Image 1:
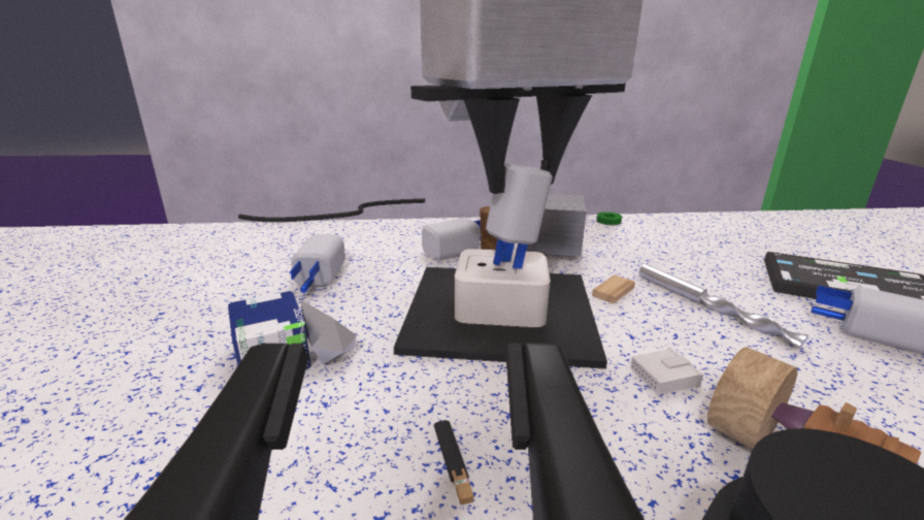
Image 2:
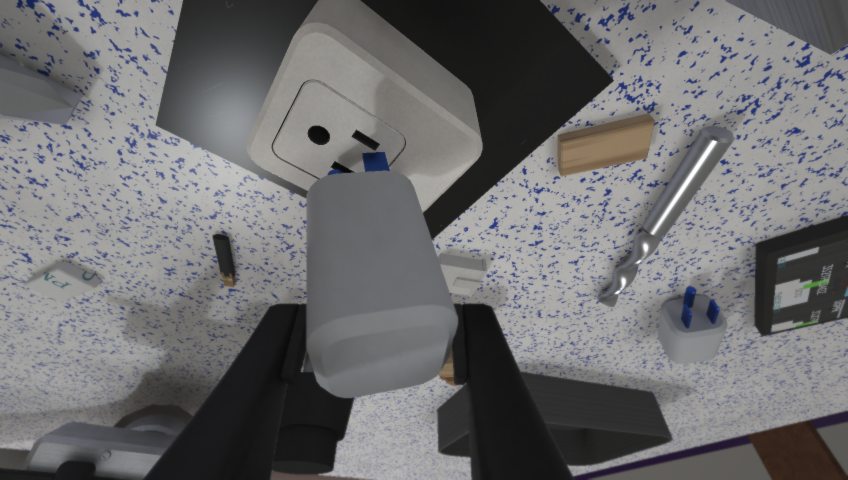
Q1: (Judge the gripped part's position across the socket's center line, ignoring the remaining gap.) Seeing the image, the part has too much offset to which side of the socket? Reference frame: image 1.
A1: The right

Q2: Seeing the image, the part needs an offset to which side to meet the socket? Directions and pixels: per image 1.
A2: The left

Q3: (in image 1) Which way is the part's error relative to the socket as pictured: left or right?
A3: Right

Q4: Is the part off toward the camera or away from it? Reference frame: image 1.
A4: toward

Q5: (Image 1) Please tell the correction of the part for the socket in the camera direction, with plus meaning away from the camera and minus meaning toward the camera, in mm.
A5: +4 mm

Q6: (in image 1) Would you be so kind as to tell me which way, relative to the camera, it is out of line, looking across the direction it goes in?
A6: Toward the camera

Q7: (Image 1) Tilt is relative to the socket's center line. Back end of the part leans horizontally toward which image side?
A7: Right

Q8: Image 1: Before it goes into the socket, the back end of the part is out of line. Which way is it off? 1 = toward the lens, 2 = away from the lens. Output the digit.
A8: 2

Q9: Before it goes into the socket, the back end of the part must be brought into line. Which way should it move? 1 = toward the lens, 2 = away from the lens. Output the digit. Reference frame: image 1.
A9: 1

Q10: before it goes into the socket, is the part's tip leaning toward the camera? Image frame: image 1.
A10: yes
